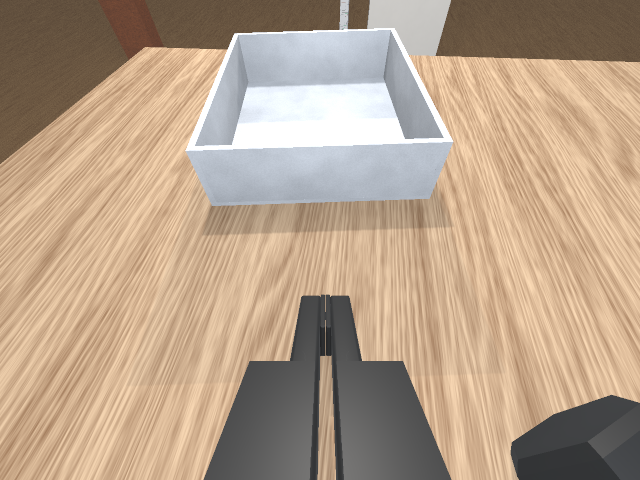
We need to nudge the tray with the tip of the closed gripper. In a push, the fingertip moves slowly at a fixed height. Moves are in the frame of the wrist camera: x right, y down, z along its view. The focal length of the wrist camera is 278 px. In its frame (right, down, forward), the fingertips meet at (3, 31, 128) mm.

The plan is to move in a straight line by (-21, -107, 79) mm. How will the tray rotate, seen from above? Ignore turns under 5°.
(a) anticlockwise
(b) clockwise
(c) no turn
b

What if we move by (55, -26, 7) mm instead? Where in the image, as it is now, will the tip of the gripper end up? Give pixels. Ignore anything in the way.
(437, 250)
